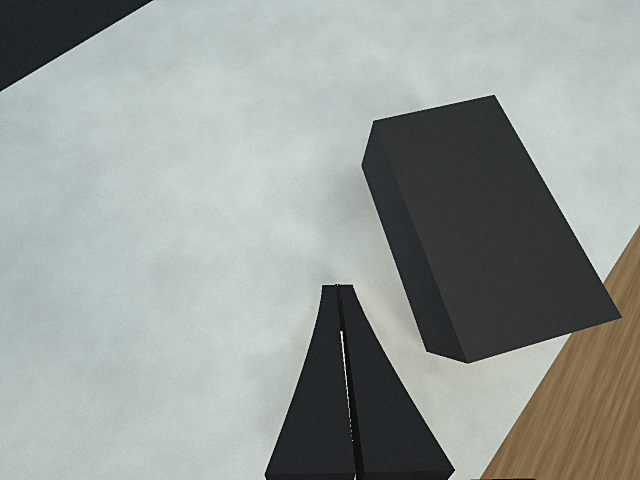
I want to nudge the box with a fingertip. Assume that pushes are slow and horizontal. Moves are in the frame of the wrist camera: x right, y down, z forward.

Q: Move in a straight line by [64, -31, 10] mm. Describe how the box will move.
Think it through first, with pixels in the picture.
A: The push goes from [337, 288] to [446, 232].
In the picture, it goes mostly right.
The center of mass is at [460, 223]. Projected to the push's height, it's at [450, 230].
The push's line passes through the center of mass.
Pushing right, through the center of mass, slides it with almost no turn.
Answer: It slides along with almost no turn.
